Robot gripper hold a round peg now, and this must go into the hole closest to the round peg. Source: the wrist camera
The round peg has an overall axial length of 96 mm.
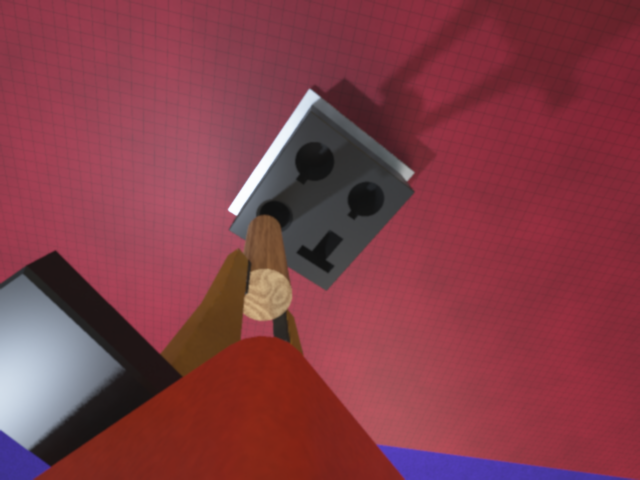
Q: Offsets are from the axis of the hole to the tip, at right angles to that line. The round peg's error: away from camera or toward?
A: Away from the camera.
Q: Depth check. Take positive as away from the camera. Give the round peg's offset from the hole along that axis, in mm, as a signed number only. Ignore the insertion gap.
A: +2.4
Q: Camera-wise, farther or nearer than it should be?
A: Farther
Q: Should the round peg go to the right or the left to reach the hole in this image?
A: The right
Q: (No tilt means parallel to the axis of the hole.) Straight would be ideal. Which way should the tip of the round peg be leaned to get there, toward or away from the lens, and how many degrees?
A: Toward the lens, 12°
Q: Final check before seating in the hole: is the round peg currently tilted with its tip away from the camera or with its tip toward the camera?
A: It is tilted with its tip 12° away from the camera.
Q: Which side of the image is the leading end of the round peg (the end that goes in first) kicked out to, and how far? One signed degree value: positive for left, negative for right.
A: 5°
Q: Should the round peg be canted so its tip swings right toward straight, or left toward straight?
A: Right
